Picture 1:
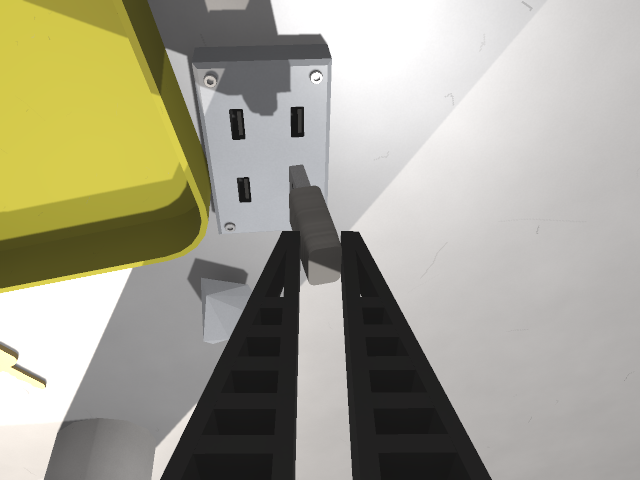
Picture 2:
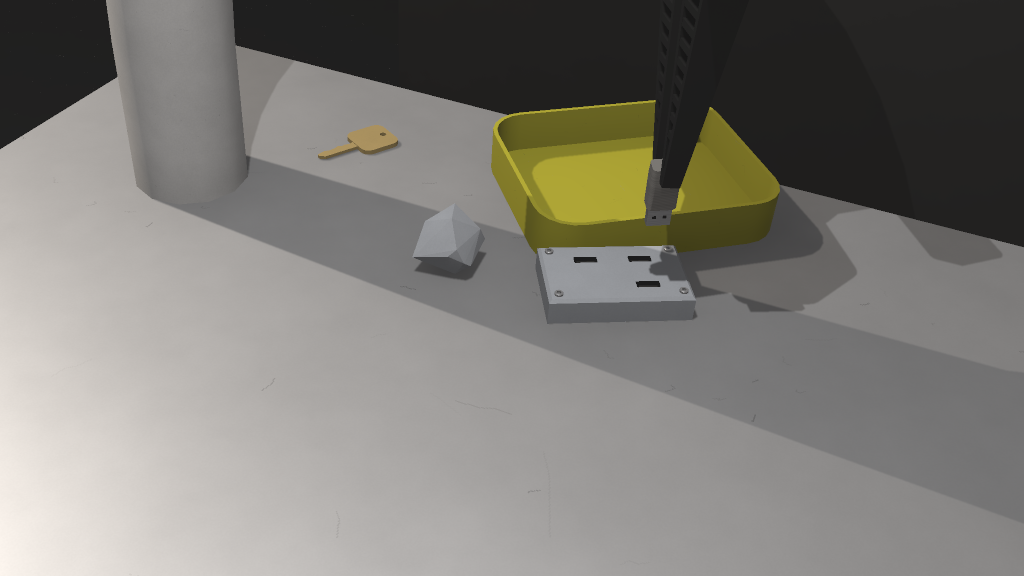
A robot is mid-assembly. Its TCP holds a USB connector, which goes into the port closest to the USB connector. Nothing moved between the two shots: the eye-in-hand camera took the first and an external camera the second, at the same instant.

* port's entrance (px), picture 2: x=648, y=284
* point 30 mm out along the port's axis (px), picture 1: x=304, y=168
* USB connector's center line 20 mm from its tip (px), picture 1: x=310, y=222
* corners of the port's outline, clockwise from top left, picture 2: x=635, y=281, x=658, y=280, x=661, y=286, x=637, y=287
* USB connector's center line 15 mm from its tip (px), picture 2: x=660, y=200
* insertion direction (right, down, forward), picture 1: [-0.11, -0.66, 0.74]
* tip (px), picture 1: x=296, y=180
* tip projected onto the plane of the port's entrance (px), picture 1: x=288, y=122

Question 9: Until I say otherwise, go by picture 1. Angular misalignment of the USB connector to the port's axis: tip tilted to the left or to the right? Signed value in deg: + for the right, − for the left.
-7

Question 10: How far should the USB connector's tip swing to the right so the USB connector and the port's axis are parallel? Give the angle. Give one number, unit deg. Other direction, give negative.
7

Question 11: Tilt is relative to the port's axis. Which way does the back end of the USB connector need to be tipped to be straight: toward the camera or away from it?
The back end needs to be tipped toward the camera.

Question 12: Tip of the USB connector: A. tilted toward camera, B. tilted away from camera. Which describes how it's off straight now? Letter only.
A
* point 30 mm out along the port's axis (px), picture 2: x=656, y=236
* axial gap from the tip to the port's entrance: 36.3 mm
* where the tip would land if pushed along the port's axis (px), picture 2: x=646, y=280
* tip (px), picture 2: x=657, y=222
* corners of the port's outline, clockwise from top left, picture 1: x=290, y=106, x=304, y=106, x=304, y=137, x=291, y=137
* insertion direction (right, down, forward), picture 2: [-0.05, 0.78, 0.62]
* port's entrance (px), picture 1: x=297, y=122
